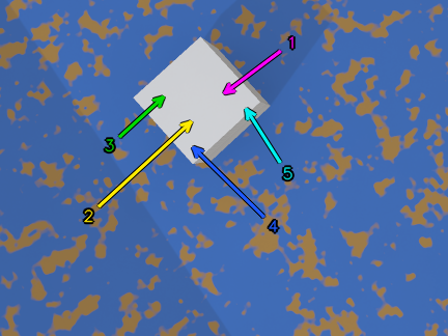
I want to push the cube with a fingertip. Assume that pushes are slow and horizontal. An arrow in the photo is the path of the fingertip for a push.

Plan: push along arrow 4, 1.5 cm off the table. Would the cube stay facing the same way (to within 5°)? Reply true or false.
false
